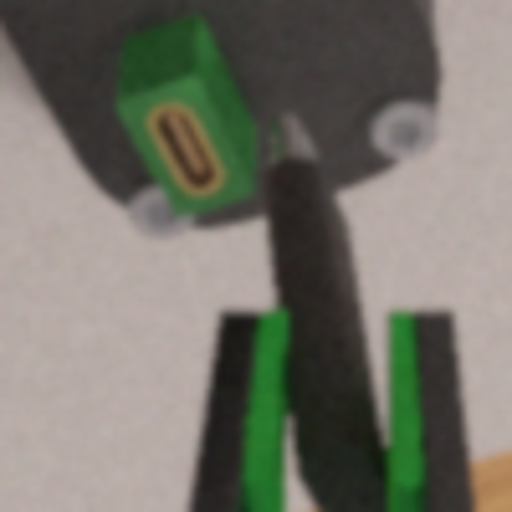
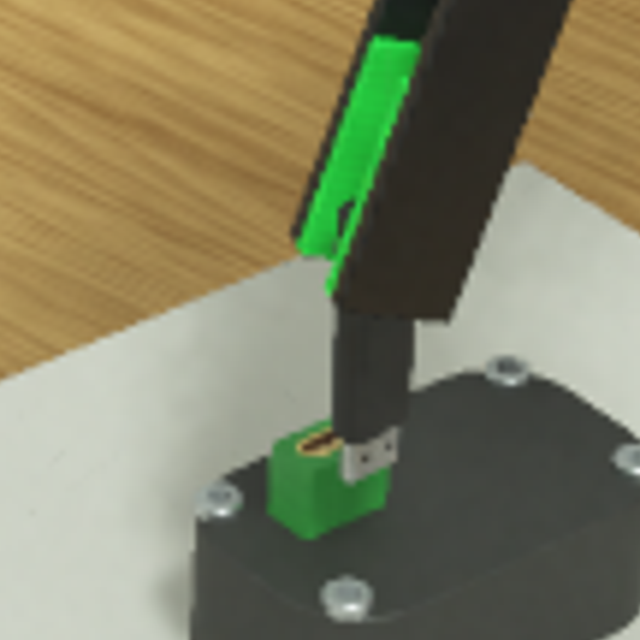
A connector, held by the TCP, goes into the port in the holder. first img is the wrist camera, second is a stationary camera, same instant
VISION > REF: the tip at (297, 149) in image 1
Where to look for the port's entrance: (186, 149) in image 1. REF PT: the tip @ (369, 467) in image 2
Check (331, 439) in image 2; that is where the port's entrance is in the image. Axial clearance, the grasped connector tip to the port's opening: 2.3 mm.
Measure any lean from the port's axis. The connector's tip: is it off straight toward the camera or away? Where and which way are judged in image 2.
Away, by 5°.
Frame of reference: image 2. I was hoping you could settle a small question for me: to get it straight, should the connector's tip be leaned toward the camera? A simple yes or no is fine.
Yes
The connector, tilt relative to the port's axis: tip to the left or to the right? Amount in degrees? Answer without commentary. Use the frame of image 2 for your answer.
2 deg right
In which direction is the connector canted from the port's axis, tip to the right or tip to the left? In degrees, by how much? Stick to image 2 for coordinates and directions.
2 deg right
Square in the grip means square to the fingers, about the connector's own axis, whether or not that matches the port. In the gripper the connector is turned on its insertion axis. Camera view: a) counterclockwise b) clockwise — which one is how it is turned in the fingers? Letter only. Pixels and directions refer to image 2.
a
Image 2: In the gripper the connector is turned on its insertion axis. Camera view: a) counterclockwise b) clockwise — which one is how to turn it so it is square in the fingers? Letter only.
b
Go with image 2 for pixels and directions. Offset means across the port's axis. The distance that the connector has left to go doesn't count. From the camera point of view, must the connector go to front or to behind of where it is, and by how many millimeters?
To behind, 9 mm
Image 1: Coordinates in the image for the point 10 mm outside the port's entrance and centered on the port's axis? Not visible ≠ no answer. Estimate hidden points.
(182, 217)
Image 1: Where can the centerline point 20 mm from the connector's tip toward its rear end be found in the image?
(319, 304)
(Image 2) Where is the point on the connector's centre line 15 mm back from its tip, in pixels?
(372, 371)
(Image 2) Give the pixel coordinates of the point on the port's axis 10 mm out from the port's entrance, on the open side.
(336, 372)
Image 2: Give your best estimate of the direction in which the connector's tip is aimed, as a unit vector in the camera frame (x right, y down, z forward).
[0.03, 0.79, 0.61]
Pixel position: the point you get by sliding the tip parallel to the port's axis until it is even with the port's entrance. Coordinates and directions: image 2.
(368, 482)
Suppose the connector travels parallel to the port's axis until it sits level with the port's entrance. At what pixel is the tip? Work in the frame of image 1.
(297, 134)
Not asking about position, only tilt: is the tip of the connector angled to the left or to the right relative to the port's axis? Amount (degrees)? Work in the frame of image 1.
5 deg left
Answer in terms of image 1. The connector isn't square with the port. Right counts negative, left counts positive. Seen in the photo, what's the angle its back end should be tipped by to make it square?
5°
